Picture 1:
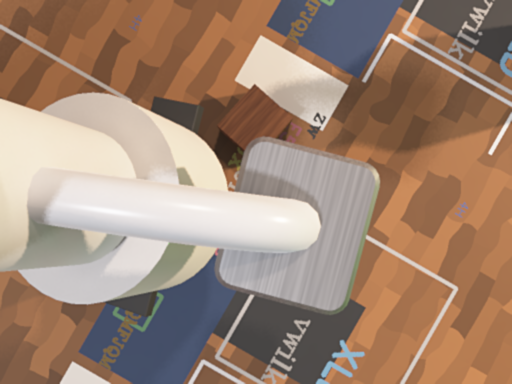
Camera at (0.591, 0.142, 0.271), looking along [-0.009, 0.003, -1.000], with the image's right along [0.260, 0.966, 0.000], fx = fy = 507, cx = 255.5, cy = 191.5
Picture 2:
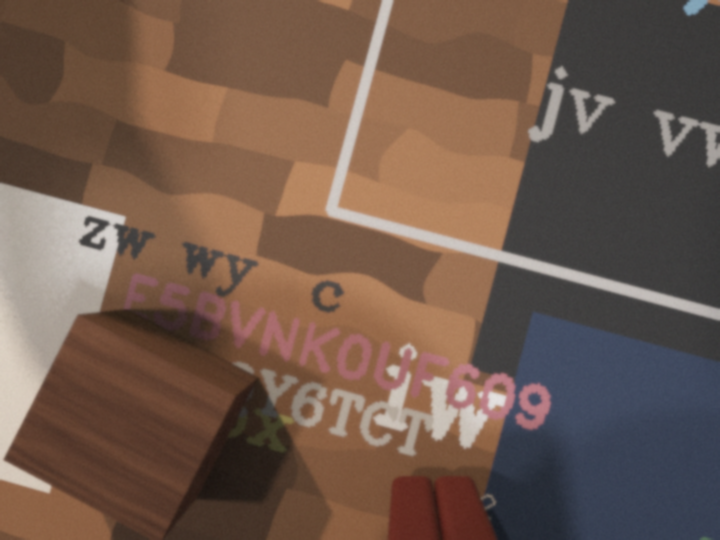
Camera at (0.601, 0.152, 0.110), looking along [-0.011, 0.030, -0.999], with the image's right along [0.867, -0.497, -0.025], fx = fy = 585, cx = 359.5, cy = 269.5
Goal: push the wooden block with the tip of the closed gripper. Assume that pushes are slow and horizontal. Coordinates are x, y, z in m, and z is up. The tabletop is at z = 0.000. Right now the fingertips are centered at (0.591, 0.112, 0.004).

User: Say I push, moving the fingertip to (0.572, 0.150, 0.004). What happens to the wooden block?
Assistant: It slides, and turns counterclockwise by about 25° (seen from above).

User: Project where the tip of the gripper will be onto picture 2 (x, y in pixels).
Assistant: (239, 373)

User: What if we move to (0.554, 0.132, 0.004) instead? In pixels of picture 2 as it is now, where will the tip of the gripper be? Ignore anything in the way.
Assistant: (203, 506)
